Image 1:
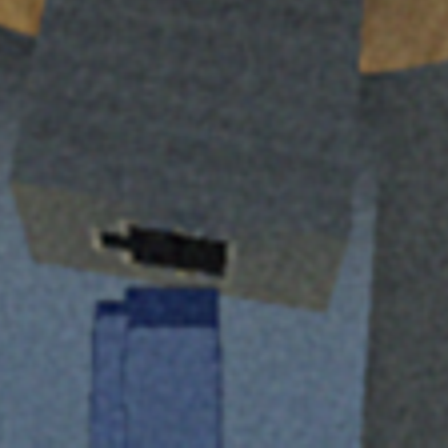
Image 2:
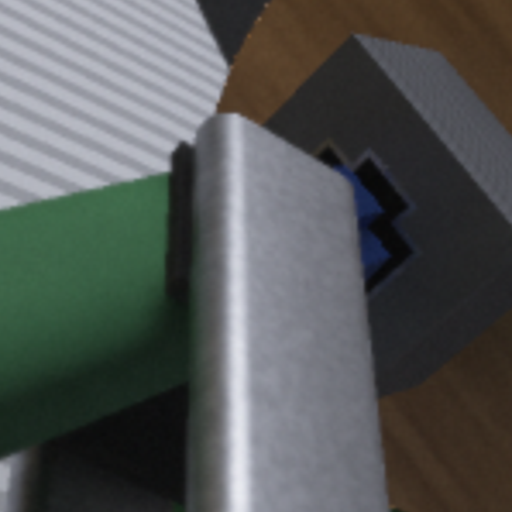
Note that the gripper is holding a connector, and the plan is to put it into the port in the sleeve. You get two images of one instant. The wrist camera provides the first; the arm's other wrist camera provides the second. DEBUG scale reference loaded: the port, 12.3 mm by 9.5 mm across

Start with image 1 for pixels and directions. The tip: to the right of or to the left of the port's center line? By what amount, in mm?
right, 0.1 mm
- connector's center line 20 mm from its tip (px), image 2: (195, 270)
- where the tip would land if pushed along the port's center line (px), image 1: (179, 251)
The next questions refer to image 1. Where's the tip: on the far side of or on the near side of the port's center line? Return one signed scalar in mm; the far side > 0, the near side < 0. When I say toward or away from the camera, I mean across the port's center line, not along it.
-0.2
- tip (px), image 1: (172, 308)
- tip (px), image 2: (325, 228)
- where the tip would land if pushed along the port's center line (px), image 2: (342, 227)
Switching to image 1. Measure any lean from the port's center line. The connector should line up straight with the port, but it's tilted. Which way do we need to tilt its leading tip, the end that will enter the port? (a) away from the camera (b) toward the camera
b
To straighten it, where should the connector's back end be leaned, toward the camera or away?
It should be leaned away from the camera.
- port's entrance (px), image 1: (177, 251)
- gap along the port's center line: 3.5 mm
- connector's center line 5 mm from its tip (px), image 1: (172, 393)
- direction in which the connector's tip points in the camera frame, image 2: [0.58, -0.19, 0.79]
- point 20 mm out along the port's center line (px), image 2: (233, 231)
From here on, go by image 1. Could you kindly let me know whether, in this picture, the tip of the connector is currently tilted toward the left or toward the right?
The tip is tilted toward the left.
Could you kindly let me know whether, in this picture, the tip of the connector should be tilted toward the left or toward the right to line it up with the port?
The tip should be tilted toward the right.
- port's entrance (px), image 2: (341, 225)
